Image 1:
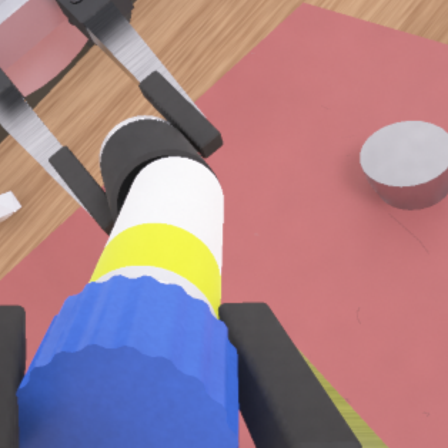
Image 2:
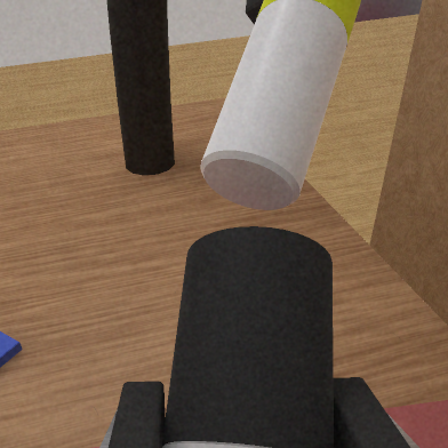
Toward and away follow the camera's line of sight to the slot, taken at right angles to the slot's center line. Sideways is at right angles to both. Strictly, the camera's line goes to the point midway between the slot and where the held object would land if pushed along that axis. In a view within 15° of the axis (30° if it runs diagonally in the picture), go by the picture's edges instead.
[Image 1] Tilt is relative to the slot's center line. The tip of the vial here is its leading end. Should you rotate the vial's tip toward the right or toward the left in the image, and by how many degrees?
Toward the left, 14°

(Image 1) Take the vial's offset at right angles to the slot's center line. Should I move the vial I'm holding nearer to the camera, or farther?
I should move it farther.

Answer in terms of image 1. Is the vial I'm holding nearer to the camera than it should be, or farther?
It's nearer than it should be.

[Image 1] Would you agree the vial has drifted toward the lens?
Yes
